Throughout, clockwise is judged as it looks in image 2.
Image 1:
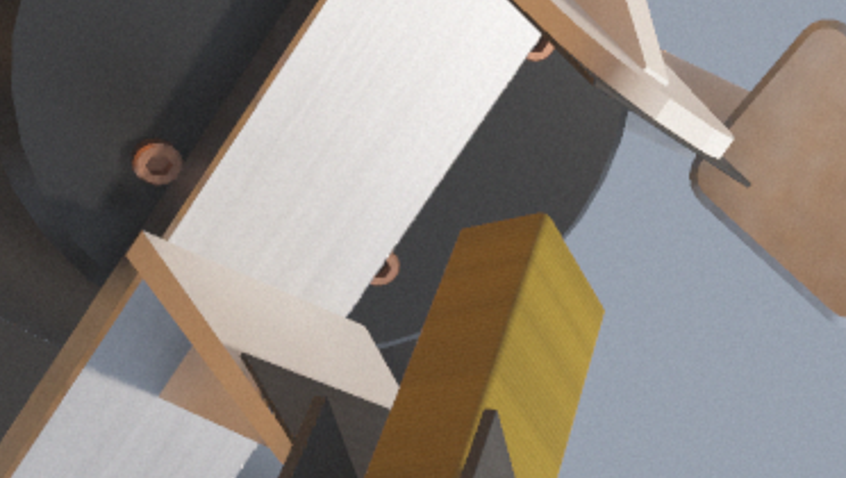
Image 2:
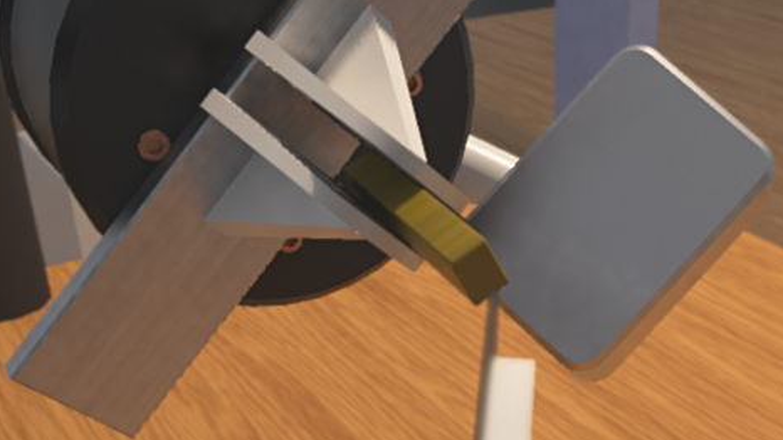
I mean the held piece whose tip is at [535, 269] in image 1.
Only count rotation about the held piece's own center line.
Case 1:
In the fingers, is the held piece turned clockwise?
Yes
